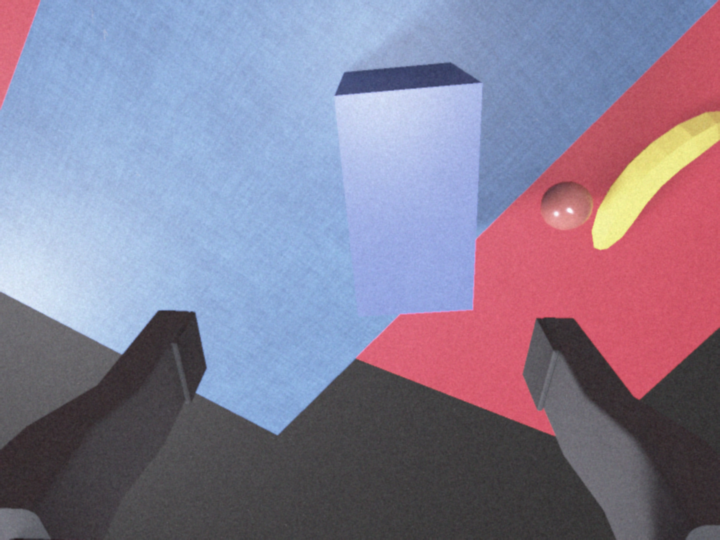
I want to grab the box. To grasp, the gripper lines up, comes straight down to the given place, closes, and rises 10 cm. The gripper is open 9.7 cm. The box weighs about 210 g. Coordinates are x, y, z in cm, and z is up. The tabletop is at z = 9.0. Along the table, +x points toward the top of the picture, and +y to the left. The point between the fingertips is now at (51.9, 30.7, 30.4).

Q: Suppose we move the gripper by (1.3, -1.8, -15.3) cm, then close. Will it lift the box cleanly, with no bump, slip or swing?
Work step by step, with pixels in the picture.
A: Open fingertips: (314, 155) and (484, 158)
Their height above the table: 6.1 cm
Way in: clear.
The fingers overlap it by 3.4 cm from their tips.
Width at the pads: 7.0 cm
Once gripped, the pads press on it about 5° from head-on.
Weight: about 210 g
Center of mass: (405, 185), 2.2 cm horizontally from the middle of where it's gripped
The pads can hold that.
Answer: Yes
